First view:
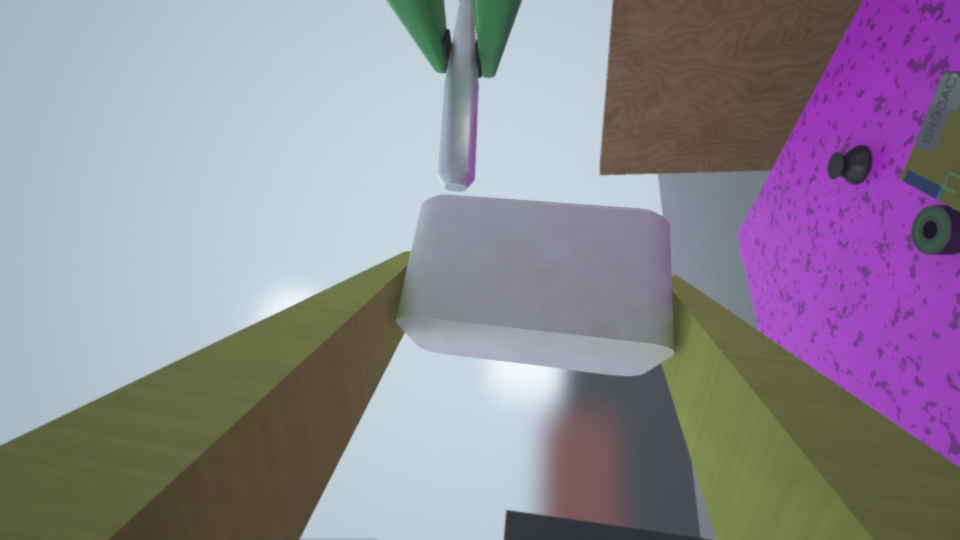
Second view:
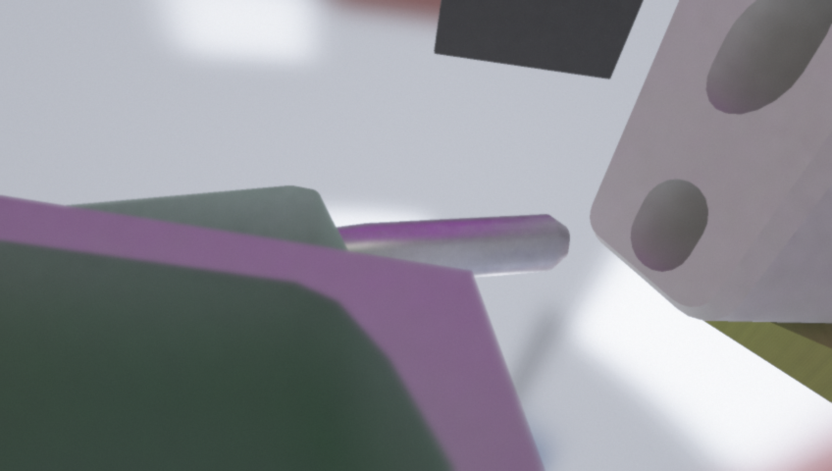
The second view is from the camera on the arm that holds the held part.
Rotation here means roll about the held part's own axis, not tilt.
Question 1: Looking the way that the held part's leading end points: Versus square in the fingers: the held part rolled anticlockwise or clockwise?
Anticlockwise
